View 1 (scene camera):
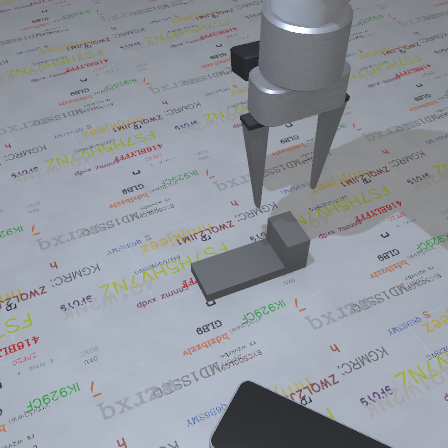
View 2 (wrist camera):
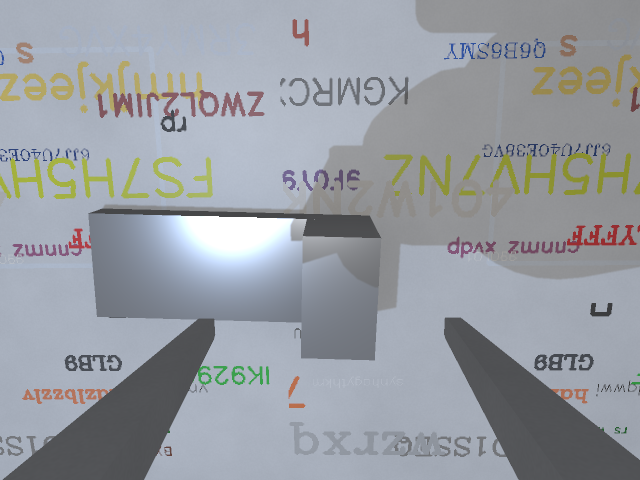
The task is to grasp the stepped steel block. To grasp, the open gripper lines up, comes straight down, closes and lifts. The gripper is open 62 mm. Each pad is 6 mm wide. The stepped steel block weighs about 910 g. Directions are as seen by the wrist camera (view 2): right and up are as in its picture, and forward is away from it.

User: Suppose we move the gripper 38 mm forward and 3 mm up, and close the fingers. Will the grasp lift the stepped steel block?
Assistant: No.
